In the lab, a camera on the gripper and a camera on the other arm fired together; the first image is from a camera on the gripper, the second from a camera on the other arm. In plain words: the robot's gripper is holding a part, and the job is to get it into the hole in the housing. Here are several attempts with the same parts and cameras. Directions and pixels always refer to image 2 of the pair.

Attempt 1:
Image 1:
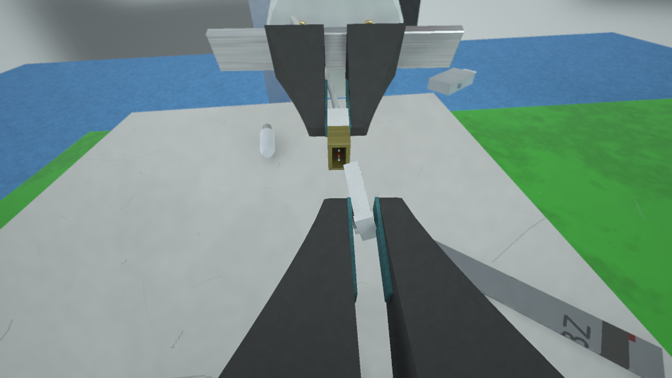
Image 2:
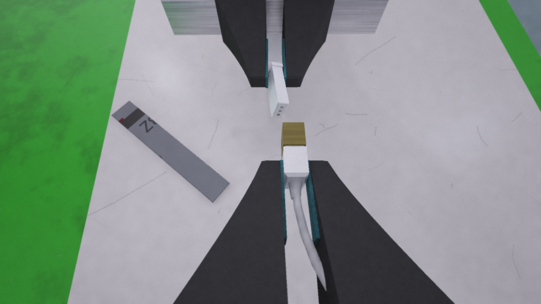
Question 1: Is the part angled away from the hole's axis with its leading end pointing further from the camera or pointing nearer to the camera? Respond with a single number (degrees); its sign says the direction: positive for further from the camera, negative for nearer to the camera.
2
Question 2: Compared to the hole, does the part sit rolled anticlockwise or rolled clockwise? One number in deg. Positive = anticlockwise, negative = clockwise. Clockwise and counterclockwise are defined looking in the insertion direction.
15
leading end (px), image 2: (280, 111)
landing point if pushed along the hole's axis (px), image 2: (280, 128)
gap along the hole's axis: 10 mm

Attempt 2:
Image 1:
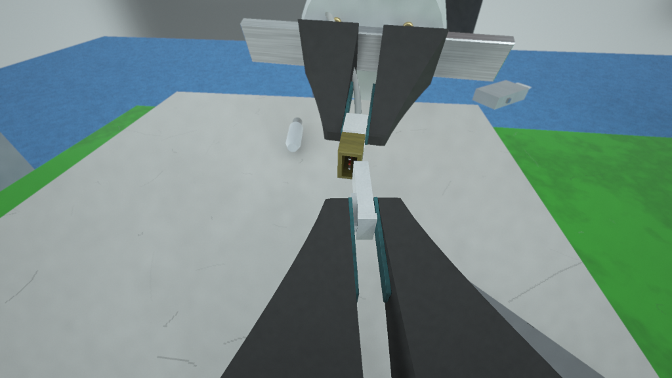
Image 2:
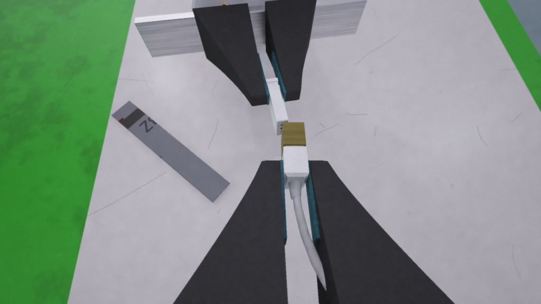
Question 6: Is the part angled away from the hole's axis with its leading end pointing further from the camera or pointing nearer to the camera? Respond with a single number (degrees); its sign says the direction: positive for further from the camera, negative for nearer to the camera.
2
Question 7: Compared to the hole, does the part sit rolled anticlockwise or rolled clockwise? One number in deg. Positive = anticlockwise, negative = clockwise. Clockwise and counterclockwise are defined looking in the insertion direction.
0
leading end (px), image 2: (282, 128)
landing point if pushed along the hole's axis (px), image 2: (282, 131)
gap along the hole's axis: 2 mm

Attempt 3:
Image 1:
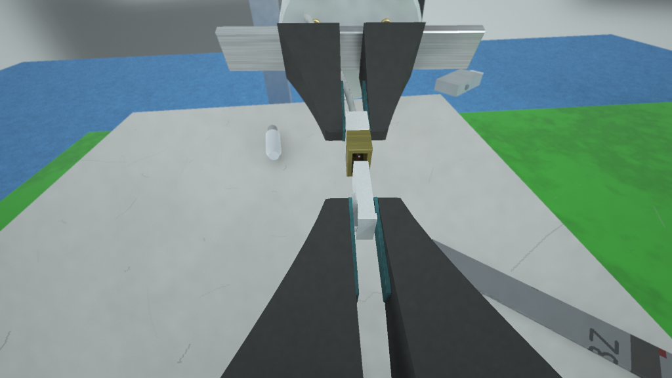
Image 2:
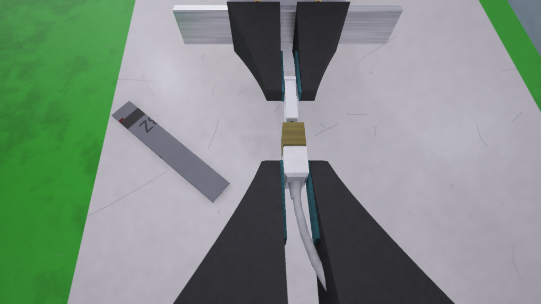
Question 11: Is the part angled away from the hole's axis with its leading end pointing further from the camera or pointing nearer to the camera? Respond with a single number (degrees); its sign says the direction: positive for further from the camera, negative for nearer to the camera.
0
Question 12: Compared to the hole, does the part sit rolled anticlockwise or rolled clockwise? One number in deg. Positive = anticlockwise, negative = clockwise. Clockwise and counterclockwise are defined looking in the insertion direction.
0
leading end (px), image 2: (291, 125)
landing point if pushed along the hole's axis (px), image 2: (291, 131)
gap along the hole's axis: 3 mm

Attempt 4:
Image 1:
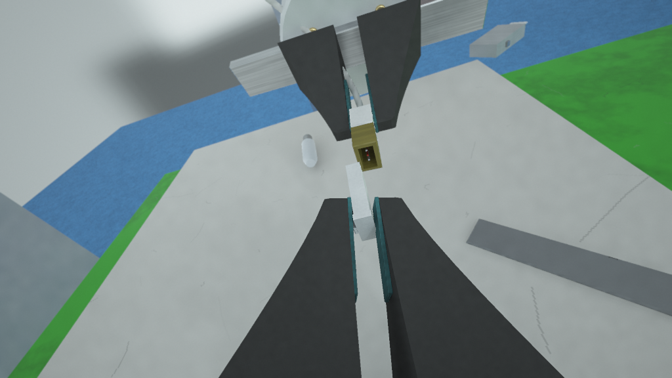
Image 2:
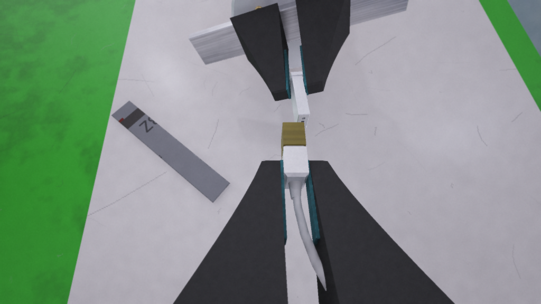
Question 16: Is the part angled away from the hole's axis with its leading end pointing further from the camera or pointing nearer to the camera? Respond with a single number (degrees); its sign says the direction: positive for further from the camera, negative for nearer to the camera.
4
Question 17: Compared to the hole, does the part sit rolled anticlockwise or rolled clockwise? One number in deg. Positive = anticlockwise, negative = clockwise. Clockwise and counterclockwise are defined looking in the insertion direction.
0
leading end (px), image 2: (302, 121)
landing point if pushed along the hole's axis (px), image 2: (303, 132)
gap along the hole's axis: 6 mm

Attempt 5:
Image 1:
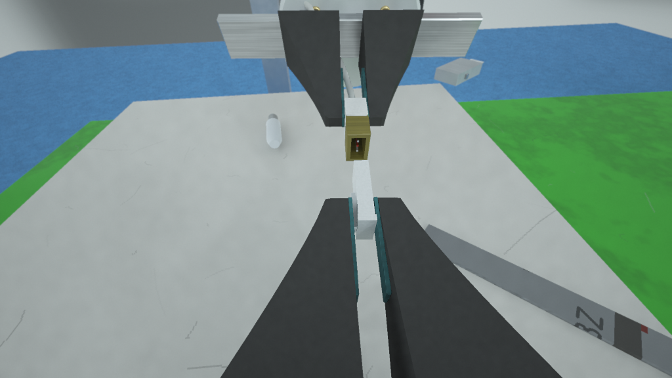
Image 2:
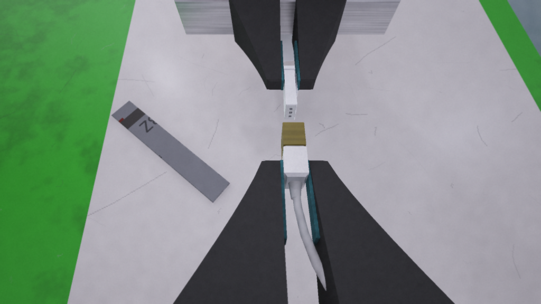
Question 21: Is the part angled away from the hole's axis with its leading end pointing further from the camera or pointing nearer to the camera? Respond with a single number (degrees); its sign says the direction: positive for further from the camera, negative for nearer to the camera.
0
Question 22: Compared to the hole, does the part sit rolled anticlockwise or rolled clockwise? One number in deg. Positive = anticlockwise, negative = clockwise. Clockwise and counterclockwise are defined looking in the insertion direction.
0
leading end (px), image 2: (290, 112)
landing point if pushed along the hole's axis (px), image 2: (291, 131)
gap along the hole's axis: 11 mm

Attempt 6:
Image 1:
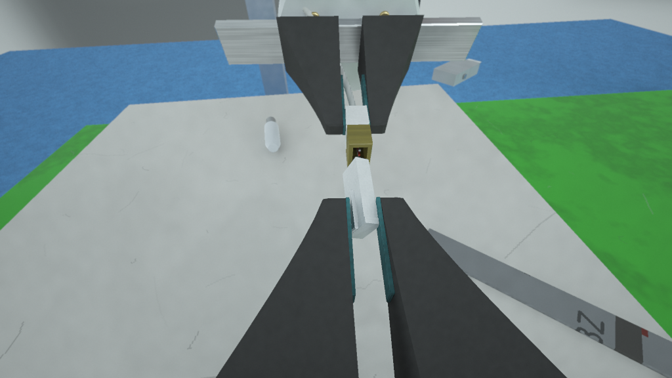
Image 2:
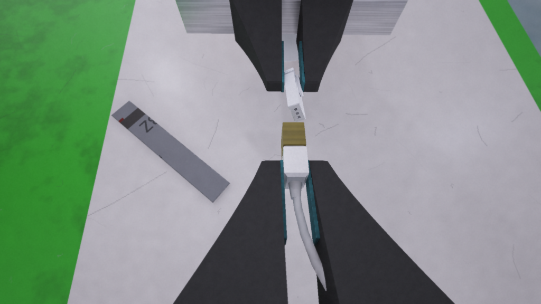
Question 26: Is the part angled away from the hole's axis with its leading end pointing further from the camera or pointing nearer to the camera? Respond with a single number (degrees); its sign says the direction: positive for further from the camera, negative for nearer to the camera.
-6
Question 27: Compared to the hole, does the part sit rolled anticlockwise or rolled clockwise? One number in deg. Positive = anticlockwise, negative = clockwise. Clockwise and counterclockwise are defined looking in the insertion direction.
-23
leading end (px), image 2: (297, 113)
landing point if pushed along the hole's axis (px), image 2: (298, 127)
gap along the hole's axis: 7 mm
